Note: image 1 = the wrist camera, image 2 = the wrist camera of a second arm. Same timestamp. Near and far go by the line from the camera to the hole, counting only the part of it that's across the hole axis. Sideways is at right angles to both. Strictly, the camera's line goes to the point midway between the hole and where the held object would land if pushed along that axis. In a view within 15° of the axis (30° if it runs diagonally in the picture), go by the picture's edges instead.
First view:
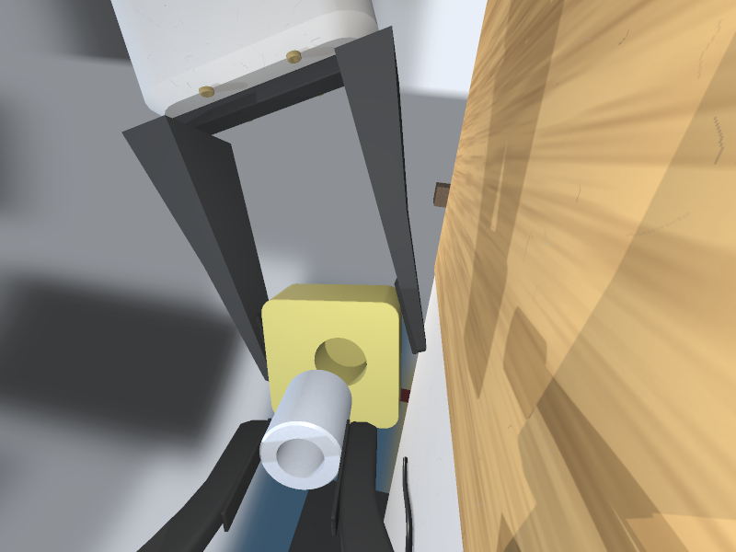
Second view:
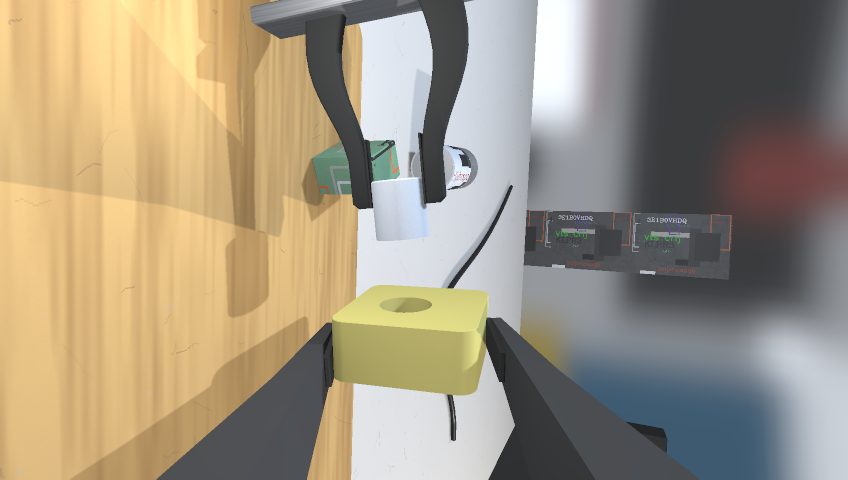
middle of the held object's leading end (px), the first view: (318, 398)
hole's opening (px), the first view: (340, 362)
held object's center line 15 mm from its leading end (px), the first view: (307, 437)
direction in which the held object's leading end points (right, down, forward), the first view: [0.05, -0.27, 0.96]
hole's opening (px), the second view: (405, 304)
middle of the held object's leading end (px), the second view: (402, 237)
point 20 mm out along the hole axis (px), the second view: (405, 254)
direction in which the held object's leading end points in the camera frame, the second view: [0.09, 0.99, 0.10]
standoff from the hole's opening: 27 mm
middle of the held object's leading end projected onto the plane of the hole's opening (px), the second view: (403, 306)
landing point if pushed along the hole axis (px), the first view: (339, 355)

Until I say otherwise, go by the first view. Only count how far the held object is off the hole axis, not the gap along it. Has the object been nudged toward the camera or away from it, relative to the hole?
Toward it

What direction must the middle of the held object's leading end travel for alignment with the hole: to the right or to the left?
right

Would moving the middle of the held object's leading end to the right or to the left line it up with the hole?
right
